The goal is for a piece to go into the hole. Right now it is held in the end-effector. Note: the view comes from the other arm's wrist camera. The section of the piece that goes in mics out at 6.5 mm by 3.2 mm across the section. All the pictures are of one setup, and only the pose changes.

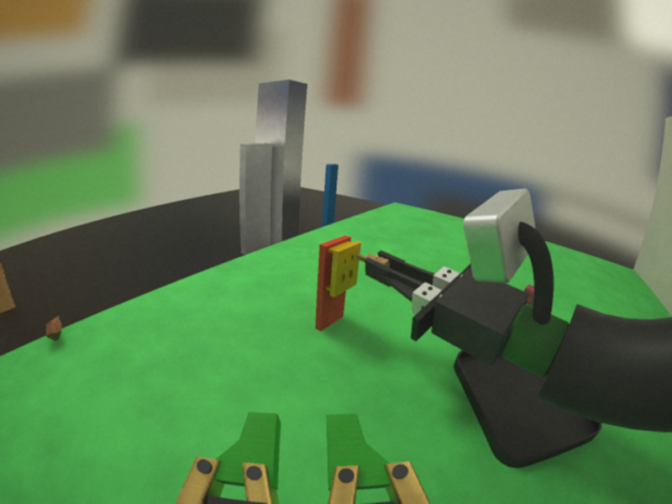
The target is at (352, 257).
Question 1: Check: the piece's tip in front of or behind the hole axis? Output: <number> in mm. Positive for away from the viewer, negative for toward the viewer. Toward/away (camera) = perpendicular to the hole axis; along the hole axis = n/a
7
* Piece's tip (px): (357, 256)
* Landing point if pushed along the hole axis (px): (356, 256)

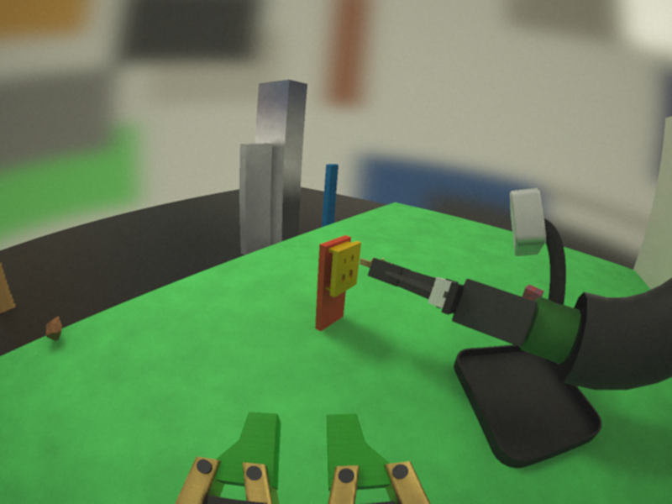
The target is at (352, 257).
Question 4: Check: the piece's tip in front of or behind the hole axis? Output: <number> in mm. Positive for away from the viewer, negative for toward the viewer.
0
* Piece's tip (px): (360, 260)
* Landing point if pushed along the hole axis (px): (352, 257)

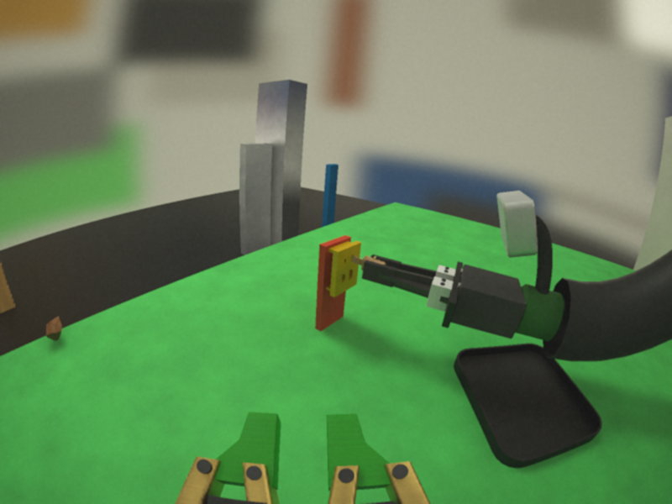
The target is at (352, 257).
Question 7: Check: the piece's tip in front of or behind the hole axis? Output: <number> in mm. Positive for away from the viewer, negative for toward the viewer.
-1
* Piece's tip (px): (352, 258)
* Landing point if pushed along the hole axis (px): (351, 257)
